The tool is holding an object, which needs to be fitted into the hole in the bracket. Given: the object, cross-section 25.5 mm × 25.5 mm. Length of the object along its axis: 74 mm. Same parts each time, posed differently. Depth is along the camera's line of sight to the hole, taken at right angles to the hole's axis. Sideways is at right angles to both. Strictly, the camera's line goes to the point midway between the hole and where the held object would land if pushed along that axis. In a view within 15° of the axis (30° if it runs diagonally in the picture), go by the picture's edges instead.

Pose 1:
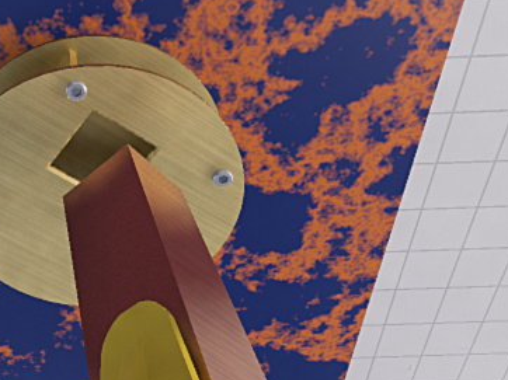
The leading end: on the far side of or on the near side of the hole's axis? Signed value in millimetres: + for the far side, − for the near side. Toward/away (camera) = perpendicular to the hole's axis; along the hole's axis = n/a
-5
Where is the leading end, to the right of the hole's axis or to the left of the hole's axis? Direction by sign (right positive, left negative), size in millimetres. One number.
+5

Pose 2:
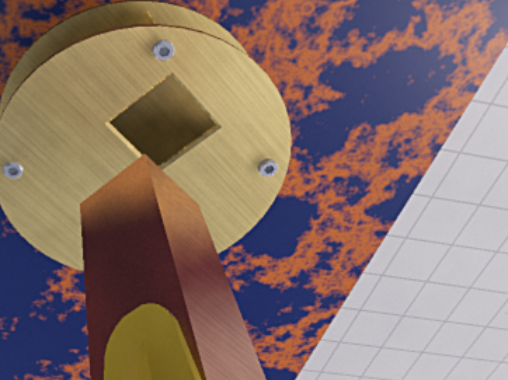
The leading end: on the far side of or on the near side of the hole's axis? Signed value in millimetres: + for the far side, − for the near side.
+5
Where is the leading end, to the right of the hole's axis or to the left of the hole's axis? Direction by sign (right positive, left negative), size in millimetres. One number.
-15

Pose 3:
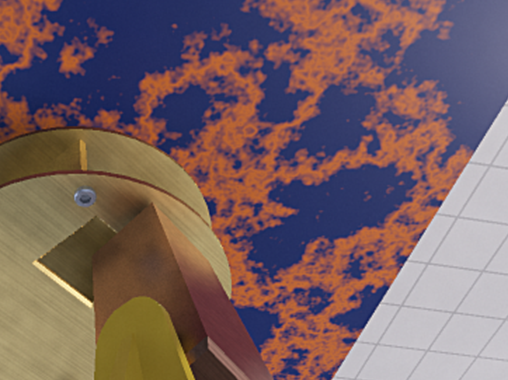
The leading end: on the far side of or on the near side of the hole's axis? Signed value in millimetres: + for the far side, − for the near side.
-6
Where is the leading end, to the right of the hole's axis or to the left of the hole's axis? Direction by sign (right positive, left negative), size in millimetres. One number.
+18

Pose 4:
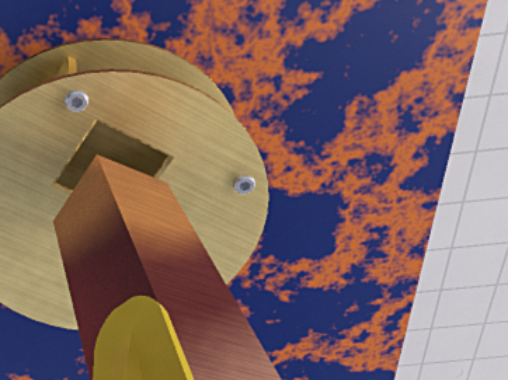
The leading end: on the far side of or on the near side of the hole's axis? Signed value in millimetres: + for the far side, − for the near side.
+1
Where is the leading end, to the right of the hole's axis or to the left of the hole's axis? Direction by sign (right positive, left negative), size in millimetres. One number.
-2

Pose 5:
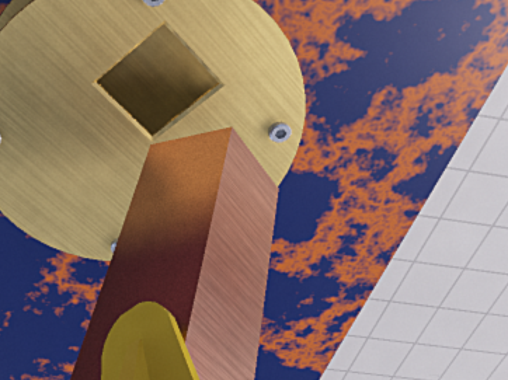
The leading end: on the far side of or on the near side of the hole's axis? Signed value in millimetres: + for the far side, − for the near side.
+18
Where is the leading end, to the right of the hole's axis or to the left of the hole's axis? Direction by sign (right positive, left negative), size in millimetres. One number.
+6

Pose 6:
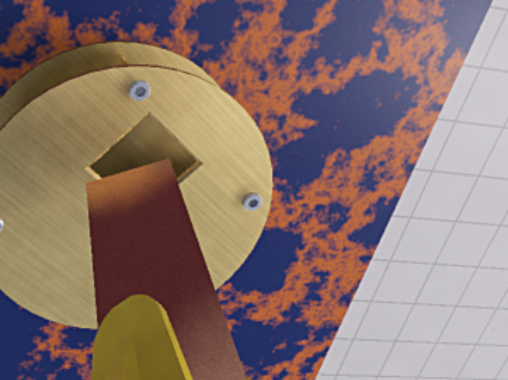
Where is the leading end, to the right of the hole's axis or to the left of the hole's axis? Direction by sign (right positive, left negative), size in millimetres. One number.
-7

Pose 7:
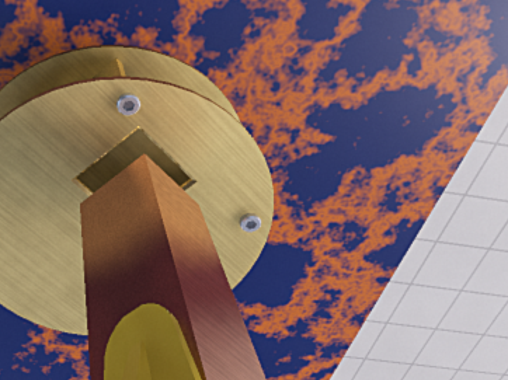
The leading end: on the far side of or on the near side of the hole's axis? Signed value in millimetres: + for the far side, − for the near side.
0
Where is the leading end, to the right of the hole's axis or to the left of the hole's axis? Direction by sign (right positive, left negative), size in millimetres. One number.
0
